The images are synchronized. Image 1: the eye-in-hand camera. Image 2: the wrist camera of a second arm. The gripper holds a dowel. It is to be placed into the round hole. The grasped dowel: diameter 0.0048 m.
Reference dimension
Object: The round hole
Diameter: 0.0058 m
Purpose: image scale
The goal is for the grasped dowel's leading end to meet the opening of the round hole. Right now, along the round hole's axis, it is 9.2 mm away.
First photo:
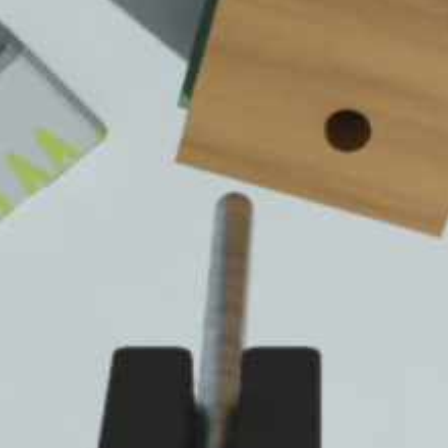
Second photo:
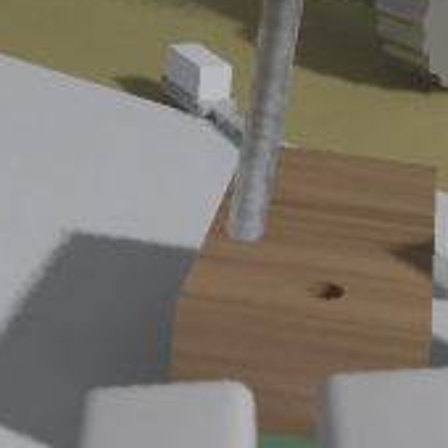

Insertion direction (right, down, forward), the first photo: [0.05, -0.57, 0.82]
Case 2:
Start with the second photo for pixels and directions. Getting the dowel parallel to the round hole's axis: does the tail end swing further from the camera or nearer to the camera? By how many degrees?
Further, 1 degree
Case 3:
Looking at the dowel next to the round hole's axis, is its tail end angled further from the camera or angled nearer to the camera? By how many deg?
Nearer, 1 degree
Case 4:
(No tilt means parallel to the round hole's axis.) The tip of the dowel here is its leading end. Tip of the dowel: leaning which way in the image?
Left
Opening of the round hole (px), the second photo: (323, 290)
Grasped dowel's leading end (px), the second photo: (243, 243)
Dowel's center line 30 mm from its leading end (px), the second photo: (279, 24)
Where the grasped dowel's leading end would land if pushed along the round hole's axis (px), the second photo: (237, 305)
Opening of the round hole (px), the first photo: (347, 130)
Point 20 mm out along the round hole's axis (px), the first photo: (340, 211)
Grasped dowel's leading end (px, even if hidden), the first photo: (235, 201)
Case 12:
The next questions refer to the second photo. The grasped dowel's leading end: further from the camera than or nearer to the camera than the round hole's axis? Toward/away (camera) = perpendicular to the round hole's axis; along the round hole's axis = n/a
Nearer
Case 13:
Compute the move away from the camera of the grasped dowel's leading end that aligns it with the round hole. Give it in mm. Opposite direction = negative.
8
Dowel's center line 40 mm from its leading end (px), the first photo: (219, 406)
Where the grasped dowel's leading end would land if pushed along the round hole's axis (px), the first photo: (242, 165)
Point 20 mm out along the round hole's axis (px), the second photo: (340, 156)
